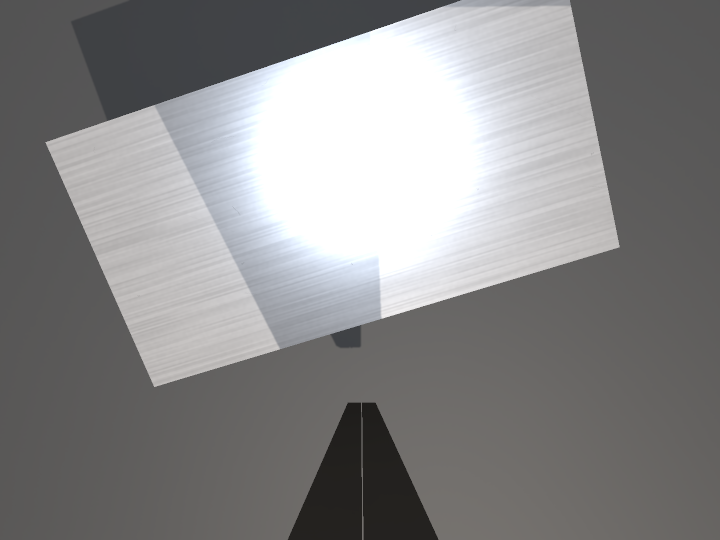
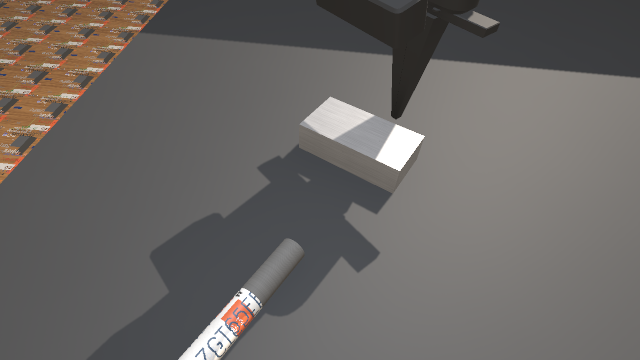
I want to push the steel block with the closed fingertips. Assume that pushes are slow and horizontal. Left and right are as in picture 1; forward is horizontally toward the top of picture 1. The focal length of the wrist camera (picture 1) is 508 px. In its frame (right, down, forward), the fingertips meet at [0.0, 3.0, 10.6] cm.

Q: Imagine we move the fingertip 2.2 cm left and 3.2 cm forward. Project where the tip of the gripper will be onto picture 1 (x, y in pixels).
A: [251, 266]

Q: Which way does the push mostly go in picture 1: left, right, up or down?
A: up

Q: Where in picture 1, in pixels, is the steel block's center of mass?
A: [341, 190]

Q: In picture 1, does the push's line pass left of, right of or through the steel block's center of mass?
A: Left of it

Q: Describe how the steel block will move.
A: It slides, and turns clockwise by about 20° (seen from above).
